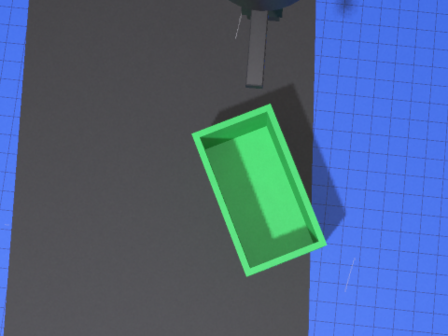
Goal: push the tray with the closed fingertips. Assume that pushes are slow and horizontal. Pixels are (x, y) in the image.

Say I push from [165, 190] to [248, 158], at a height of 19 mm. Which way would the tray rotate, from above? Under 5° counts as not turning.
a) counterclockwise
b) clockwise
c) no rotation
b
